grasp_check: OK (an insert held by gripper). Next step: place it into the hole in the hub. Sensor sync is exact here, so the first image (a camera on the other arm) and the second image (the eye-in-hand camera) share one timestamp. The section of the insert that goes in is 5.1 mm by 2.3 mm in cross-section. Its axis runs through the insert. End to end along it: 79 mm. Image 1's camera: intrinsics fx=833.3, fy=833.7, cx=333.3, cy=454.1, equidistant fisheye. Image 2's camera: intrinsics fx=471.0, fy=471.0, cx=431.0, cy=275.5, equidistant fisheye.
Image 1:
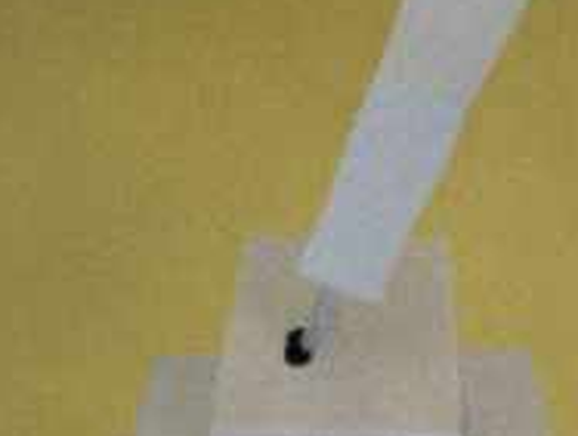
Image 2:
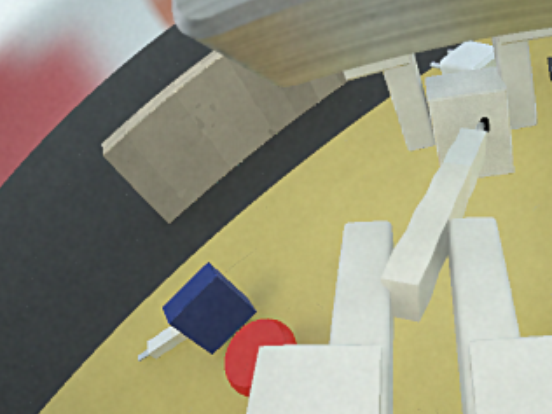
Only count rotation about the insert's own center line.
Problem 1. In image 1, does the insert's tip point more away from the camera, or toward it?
Away
